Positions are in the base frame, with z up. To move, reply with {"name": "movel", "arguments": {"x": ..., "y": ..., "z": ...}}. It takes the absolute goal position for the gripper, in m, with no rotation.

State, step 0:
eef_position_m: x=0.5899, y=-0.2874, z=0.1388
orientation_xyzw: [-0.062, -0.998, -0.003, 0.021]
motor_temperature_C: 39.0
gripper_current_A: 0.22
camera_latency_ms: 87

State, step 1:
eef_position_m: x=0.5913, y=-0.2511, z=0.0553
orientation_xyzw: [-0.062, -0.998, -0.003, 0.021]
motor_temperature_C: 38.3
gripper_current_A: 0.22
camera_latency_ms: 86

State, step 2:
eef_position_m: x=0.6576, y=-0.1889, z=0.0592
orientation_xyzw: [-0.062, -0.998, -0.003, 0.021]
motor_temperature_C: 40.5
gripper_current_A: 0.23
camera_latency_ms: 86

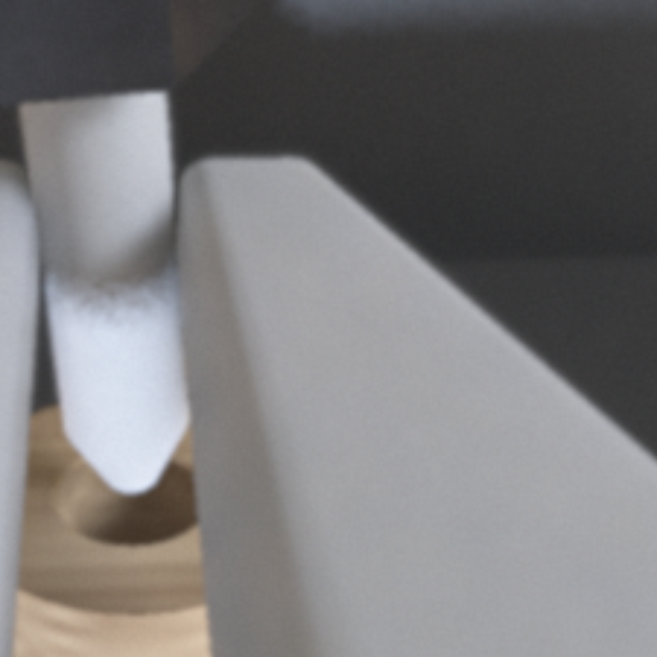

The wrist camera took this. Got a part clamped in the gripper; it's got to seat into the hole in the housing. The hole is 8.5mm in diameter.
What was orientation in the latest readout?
[-0.062, -0.998, -0.003, 0.021]
